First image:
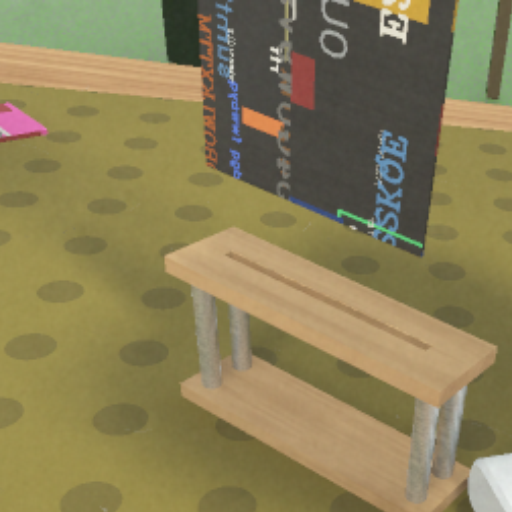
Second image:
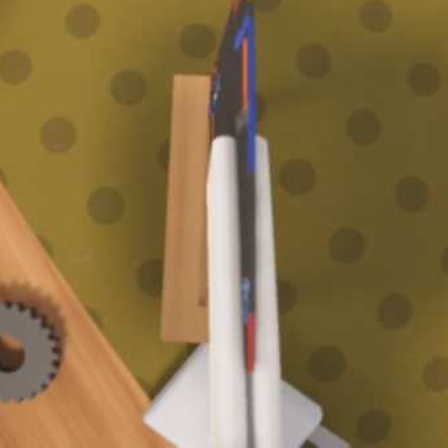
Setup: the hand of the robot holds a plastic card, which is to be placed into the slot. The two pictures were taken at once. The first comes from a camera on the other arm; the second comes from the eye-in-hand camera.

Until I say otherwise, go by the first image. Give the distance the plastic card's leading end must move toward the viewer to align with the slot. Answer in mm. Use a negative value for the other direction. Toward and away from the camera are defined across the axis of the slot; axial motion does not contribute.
2.4

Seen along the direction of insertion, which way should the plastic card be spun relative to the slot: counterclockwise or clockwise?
It should be spun clockwise.

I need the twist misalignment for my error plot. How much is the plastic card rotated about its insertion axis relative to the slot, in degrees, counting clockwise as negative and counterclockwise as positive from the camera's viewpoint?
2°
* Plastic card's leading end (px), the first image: (309, 209)
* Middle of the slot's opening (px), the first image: (323, 297)
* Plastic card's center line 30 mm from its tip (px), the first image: (315, 45)
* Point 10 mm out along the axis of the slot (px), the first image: (323, 254)
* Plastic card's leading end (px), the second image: (211, 187)
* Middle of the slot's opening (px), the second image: (208, 205)
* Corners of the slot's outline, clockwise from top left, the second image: (208, 106), (216, 106), (207, 306), (198, 305)
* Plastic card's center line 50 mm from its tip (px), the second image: (228, 176)
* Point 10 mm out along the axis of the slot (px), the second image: (209, 204)
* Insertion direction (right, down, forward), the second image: [-0.01, 0.25, 0.97]
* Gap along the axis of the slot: 18.4 mm
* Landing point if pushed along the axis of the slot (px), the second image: (208, 191)
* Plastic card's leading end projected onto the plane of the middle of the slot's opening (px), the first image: (309, 291)
